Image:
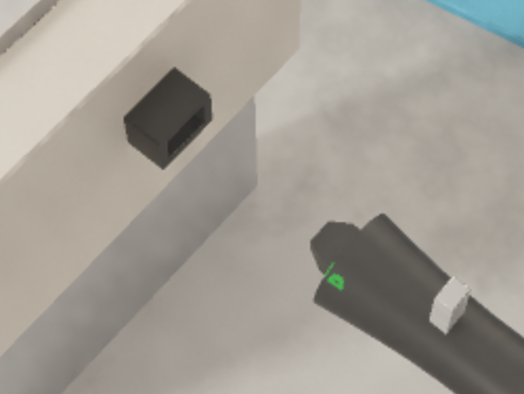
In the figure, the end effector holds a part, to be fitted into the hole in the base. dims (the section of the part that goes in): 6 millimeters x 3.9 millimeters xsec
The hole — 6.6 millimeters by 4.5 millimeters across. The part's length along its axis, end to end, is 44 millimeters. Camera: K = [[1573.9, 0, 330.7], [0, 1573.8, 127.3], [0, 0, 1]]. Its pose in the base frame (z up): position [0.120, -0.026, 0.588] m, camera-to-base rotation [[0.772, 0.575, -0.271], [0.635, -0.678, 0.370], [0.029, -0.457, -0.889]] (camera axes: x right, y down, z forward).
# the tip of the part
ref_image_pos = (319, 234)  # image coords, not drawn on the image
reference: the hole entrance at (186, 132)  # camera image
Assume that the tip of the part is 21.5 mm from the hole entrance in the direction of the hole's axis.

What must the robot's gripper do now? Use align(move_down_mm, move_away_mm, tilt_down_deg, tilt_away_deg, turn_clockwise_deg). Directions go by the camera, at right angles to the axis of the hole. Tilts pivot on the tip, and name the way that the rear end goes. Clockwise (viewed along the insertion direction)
align(0.0, 0.0, 0, 0, 0)
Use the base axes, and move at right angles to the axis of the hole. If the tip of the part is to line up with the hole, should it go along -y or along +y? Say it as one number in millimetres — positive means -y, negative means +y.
0.0
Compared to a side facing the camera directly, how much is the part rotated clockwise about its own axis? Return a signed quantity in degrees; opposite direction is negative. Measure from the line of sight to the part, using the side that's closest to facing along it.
19
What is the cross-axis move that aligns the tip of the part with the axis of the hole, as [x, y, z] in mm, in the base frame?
[0.0, 0.0, 0.0]
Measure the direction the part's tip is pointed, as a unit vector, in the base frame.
[-1.00, 0.00, 0.00]
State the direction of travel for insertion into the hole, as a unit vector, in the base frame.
[-1.00, 0.00, 0.00]
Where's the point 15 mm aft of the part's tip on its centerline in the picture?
(416, 309)
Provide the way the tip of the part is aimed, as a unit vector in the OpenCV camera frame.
[-0.77, -0.58, 0.27]
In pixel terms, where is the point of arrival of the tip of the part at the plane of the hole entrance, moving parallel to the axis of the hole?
(186, 132)
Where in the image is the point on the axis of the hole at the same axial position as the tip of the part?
(319, 234)
